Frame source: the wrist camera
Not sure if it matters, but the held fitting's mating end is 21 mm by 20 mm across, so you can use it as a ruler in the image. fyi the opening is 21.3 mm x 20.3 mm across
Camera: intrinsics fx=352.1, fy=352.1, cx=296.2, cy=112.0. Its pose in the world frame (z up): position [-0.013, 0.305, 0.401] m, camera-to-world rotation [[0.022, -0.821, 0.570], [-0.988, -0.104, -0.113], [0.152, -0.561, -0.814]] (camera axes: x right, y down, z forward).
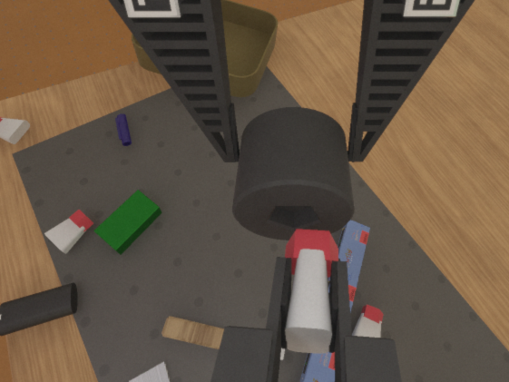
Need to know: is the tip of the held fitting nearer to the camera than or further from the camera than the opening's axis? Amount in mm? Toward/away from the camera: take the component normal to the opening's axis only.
1.7 mm further

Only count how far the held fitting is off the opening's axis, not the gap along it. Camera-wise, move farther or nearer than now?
Nearer

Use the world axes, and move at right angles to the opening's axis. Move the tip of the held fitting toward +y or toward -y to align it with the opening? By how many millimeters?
7.6 mm +y

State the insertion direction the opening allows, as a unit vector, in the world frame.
[0.99, 0.00, -0.15]

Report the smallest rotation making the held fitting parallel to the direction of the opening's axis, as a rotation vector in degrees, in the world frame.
[1, -2, 5]

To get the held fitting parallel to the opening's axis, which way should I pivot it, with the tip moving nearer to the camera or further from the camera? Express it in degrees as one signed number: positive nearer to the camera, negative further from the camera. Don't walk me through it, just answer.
3

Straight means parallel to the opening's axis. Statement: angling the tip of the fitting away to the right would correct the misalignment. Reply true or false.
false

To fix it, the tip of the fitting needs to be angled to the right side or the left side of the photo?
It needs to be angled to the left side.

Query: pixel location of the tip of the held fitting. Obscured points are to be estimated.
(312, 240)

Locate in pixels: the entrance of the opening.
(293, 217)

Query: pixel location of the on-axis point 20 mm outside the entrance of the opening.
(293, 268)

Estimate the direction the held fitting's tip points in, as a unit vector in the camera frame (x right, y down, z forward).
[0.07, -0.69, 0.72]

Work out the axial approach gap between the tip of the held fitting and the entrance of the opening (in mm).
8.9

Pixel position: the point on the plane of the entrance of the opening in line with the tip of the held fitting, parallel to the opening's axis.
(311, 219)

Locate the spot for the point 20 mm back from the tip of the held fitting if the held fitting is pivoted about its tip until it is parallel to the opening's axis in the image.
(314, 295)
